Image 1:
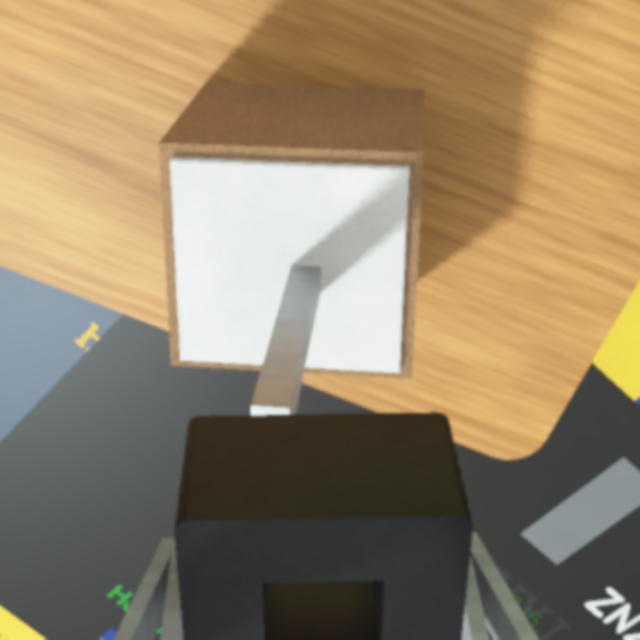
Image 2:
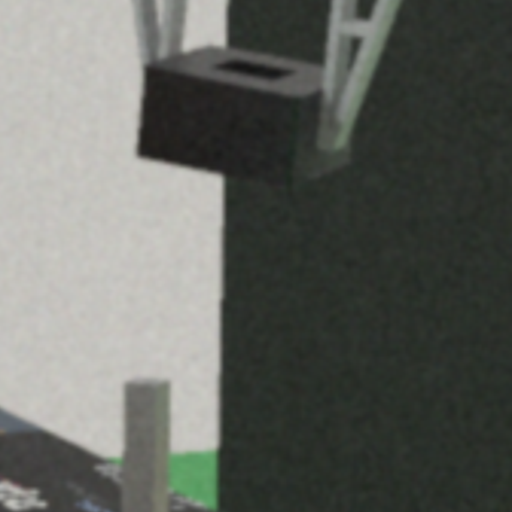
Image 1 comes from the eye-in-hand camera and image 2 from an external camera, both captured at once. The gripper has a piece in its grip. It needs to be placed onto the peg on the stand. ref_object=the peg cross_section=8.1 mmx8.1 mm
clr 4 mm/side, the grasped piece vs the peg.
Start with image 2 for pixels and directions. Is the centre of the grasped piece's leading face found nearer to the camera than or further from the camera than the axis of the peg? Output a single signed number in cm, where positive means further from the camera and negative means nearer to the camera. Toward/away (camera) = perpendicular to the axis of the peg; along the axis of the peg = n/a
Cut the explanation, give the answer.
1.1
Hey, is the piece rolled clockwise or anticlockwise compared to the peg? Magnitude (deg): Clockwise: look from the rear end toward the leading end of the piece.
Anticlockwise, 0.1°
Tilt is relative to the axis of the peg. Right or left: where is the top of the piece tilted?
right
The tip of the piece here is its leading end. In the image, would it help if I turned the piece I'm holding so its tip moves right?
Yes
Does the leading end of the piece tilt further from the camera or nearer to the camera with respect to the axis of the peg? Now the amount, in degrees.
Further, 7.7°
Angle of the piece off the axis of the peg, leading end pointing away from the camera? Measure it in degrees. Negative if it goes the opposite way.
7.7
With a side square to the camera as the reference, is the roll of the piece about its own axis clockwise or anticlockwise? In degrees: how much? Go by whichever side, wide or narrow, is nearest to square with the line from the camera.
Clockwise, 21.7°
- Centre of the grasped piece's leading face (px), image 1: [318, 511]
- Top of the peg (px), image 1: [270, 423]
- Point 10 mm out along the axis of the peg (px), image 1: [263, 451]
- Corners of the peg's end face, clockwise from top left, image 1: [250, 405], [289, 408], [289, 441], [251, 438]
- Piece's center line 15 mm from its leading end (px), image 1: [321, 586]
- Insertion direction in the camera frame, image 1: [0.10, -0.39, 0.91]
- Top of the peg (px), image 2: [147, 380]
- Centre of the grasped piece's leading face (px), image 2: [243, 160]
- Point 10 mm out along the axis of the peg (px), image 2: [148, 338]
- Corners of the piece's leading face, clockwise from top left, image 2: [132, 157], [201, 131], [350, 162], [289, 190]
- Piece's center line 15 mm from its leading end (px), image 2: [250, 97]
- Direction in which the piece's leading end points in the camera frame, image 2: [-0.15, 0.95, 0.28]
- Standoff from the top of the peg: 5.1 cm
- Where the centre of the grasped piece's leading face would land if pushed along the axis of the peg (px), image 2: [239, 374]
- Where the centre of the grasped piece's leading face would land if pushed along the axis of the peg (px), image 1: [342, 349]
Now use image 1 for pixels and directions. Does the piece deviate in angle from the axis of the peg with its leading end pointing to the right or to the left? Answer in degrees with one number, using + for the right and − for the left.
-8.1
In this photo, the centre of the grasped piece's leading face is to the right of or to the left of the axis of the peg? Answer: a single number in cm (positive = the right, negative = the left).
1.2
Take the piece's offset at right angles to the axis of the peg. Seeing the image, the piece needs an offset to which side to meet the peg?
The left
